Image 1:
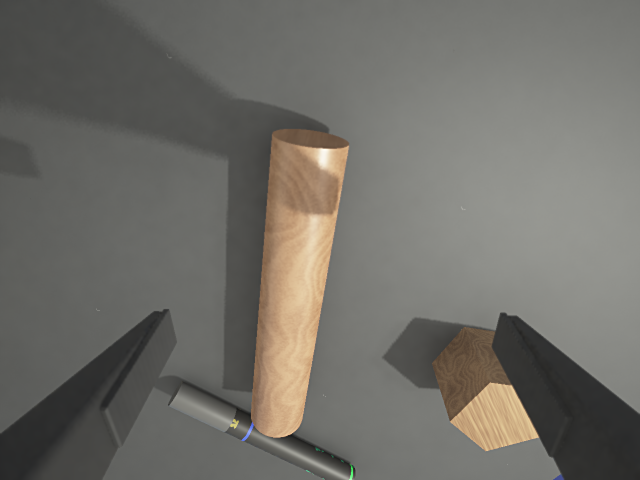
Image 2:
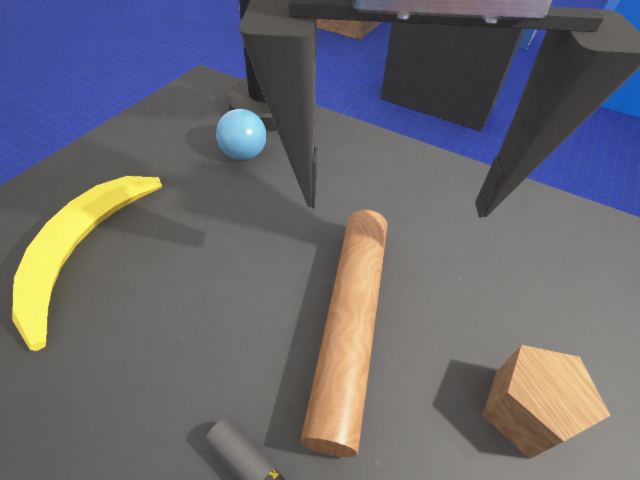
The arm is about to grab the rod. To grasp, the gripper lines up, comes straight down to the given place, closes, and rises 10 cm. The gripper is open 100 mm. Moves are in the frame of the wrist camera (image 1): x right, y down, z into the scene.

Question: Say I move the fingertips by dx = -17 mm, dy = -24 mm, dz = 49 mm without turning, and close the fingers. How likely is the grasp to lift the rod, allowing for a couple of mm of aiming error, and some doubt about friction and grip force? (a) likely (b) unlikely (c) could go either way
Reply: b

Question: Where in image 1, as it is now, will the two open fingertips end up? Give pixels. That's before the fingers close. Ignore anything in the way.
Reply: (178, 246) and (404, 248)

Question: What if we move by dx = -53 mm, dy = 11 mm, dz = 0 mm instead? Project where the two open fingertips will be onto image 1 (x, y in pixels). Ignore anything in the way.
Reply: (4, 359) and (321, 364)

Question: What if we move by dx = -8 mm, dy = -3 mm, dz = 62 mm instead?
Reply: (207, 289) and (417, 291)

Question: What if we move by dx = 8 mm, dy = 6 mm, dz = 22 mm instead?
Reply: (217, 329) and (489, 333)

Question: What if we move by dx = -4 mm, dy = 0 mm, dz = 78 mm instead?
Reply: (225, 291) and (417, 293)

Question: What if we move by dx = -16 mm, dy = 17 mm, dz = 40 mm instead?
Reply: (171, 345) and (410, 348)

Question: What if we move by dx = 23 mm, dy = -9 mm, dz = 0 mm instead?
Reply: (246, 296) and (569, 300)

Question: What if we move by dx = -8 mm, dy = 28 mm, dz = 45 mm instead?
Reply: (194, 365) and (426, 369)
